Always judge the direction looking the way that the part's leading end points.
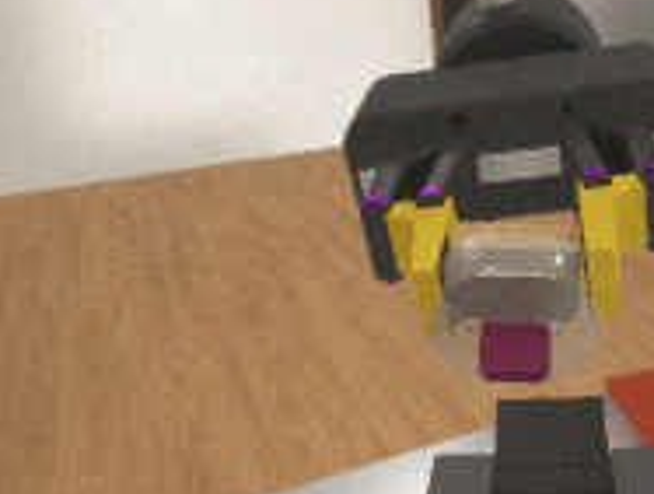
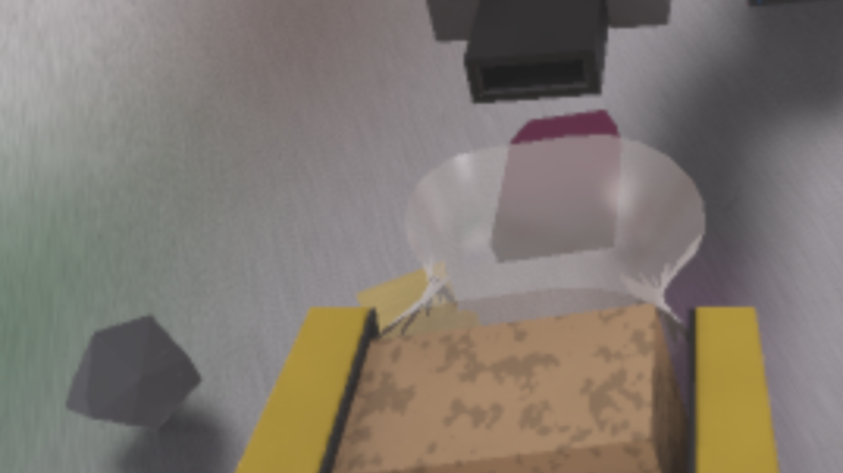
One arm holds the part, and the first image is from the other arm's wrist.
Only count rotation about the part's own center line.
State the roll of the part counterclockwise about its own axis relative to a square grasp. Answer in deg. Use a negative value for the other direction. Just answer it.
10.5
